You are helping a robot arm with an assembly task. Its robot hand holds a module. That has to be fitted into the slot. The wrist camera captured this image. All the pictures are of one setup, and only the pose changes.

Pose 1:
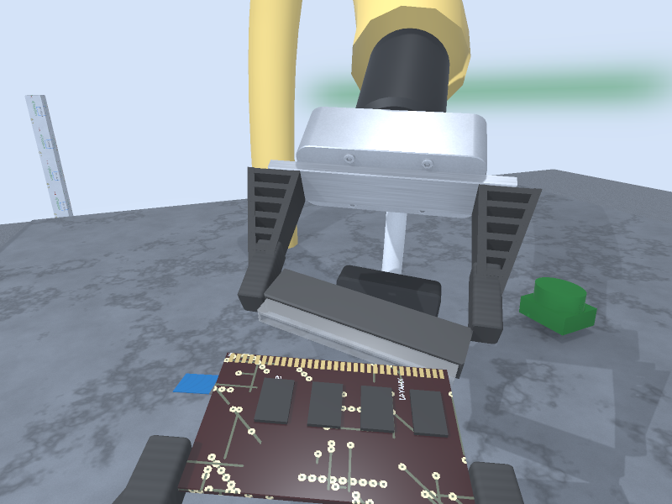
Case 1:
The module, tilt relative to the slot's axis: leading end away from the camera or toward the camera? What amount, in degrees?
Away, 13°
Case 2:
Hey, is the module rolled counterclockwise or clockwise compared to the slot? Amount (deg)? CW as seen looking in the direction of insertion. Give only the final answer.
0°
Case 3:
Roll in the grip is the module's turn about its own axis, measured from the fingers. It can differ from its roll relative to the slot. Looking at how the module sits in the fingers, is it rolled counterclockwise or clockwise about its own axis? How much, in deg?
0°
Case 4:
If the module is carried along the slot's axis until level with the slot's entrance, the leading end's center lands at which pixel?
(352, 333)

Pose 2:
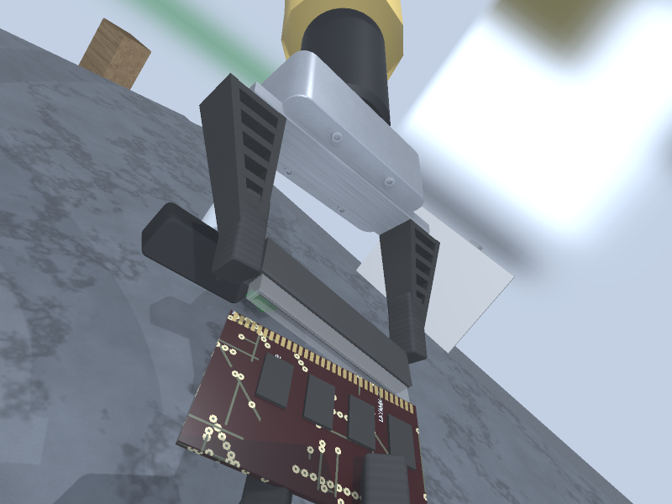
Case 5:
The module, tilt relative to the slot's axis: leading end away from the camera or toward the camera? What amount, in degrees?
Away, 5°
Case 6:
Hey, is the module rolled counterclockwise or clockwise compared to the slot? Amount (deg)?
Counterclockwise, 15°
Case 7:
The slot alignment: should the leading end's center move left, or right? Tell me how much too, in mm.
Right, 2.7 mm
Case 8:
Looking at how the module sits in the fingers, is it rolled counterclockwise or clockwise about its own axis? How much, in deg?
Clockwise, 31°
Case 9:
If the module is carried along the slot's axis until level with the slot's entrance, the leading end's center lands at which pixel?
(327, 349)

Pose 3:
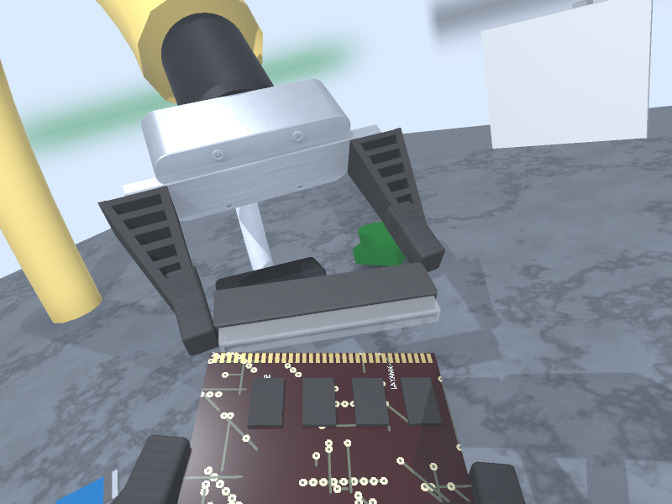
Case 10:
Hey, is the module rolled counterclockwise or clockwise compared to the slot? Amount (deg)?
Clockwise, 4°
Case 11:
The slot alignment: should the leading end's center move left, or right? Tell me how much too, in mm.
Right, 4.6 mm
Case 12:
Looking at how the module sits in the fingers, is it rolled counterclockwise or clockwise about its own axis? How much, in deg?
Clockwise, 1°
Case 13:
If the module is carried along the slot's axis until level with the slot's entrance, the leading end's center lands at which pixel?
(319, 332)

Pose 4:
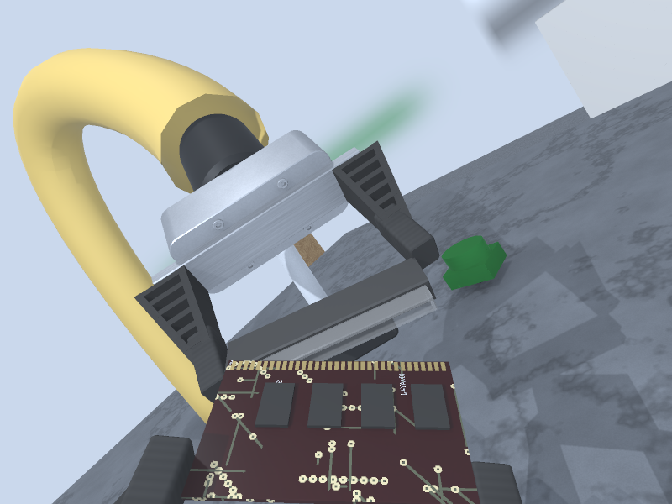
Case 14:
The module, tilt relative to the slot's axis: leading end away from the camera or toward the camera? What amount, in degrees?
Toward, 3°
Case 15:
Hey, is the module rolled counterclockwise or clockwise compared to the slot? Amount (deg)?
Clockwise, 22°
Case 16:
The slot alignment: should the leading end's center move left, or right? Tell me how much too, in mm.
Left, 0.6 mm
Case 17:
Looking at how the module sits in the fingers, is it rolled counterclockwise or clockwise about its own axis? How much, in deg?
Counterclockwise, 6°
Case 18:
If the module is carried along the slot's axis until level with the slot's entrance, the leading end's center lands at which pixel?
(334, 348)
